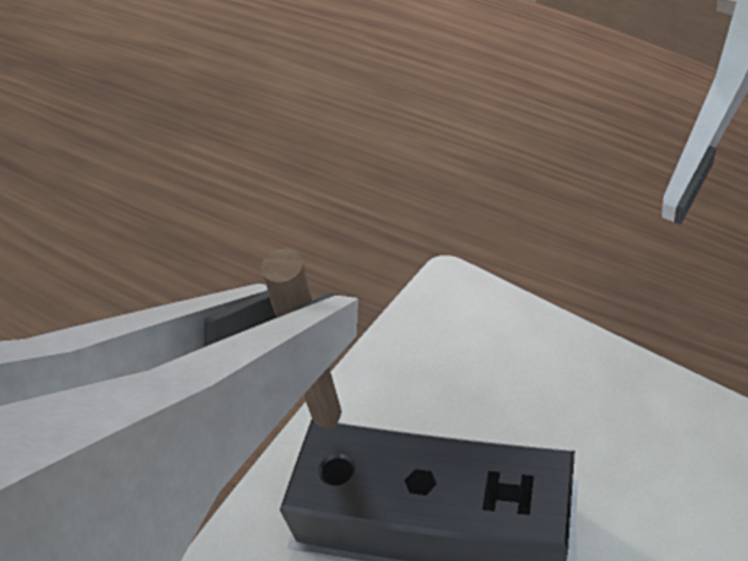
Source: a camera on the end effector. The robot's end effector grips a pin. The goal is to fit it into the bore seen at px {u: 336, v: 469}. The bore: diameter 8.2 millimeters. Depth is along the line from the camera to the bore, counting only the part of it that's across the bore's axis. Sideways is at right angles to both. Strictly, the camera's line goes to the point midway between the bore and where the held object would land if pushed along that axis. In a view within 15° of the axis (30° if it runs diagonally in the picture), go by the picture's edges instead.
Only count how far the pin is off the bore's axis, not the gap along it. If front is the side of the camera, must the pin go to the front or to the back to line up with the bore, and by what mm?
To the front, 9.3 mm.

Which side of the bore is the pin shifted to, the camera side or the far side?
The far side, 9.3 mm.

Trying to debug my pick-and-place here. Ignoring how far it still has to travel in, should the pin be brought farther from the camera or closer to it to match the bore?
Closer

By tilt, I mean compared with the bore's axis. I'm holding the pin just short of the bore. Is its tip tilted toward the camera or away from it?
Away from the camera.

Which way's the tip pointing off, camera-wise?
Away from the camera.
